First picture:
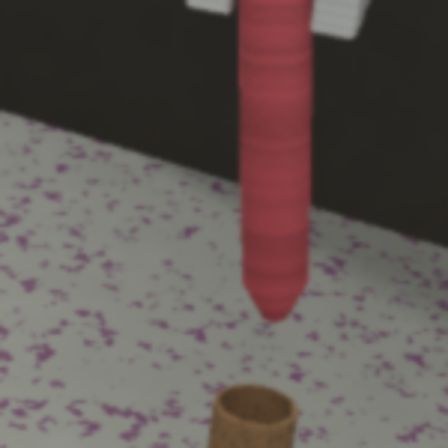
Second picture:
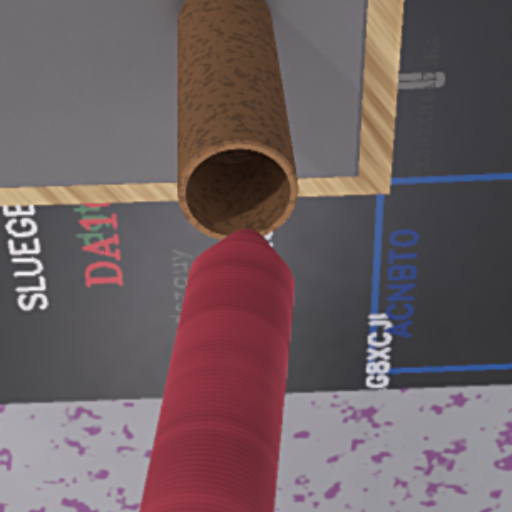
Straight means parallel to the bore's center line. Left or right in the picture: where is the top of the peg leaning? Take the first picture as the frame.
Left

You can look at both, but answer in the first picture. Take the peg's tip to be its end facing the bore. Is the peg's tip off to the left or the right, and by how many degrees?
The right, 8°

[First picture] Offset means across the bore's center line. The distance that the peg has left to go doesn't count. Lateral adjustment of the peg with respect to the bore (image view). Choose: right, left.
Left

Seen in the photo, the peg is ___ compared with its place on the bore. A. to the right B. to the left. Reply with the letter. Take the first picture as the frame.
A

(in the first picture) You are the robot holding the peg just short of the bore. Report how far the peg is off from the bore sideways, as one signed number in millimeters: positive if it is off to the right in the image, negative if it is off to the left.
+0.8 mm

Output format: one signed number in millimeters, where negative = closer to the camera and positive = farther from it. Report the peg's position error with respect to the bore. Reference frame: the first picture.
4.2
